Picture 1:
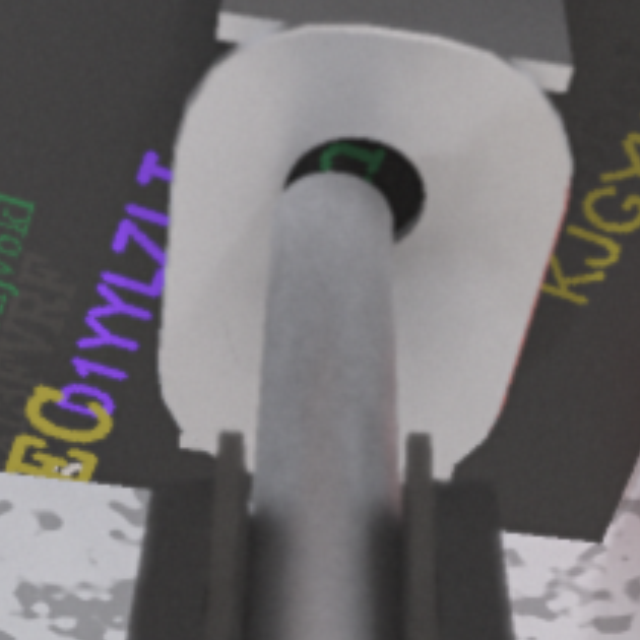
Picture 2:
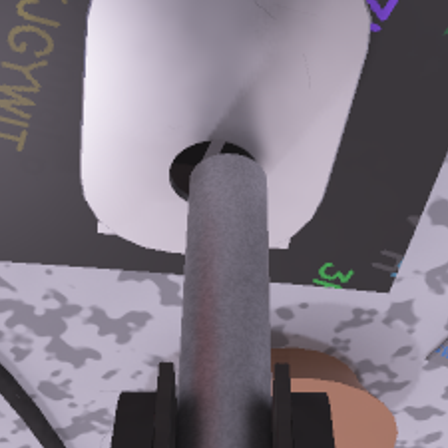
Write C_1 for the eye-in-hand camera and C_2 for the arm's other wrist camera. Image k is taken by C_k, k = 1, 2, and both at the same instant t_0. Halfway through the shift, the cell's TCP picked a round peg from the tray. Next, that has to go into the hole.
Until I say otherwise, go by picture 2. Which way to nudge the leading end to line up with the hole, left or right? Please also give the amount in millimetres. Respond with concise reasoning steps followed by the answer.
Leading end at (228,175), hole at (214,175)
Gap along the axis ≈ 1.5 mm
Pushed straight in, it lands at (228,169)
Its miss has a component of 14.3 px right
Scale that way ≈ 5.76 px/mm
Offset = 14.3 / 5.76 = 2.5 mm
Answer: Left, 2.5 mm
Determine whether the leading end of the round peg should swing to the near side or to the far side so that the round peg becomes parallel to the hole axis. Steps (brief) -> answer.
If it were straight, the round peg would be seen about 41° from end-on
It's seen about 43° from end-on
Its tail end leans 43 - 41 = 2° to the far side, so its leading end points to the near side
Answer: Far side
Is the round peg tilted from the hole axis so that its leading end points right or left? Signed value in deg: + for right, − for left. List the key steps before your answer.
Leading end at (228,175)
50 mm back along its center line: (224,427)
If it were straight, that would be at (233,421)
The difference has a component of 9.0 px left
At about 7.33 px/mm, that's 9.0 / 7.33 = 1.2 mm
Its tail end leans asin(1.2 / 50) = 1° that way, so its leading end points right
Answer: 1
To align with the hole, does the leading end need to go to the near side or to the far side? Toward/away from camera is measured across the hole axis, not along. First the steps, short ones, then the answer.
Picture 2: leading end at (228,175), hole at (214,175)
Picture 1: leading end at (331,214), hole at (354,197)
Let g be the gap along the axis, d the offset away from picture 2's camera, and s the offset to the right in picture 2
s ≈ 2.5 mm
In picture 2 it looks 0.0 mm out along the axis: 0.66 g + 0.75 d - 0.01 s = 0.0
In picture 1 it looks 2.0 mm out along the axis: 0.59 g - 0.81 d + 0.02 s = 2.0
Solving: g = 1.5 mm, d = -1.3 mm
Answer: Far side
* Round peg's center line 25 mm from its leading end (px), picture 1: (329,362)
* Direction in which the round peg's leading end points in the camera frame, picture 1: [-0.01, -0.70, 0.72]
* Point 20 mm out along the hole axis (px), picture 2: (214,258)
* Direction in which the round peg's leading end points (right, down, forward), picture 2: [0.00, -0.83, 0.56]
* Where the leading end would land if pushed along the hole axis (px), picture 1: (332,206)
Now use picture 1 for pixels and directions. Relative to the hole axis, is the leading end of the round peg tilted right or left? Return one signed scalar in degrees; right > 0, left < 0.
-1
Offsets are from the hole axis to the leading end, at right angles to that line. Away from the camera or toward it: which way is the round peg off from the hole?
away
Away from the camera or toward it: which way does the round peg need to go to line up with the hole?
toward
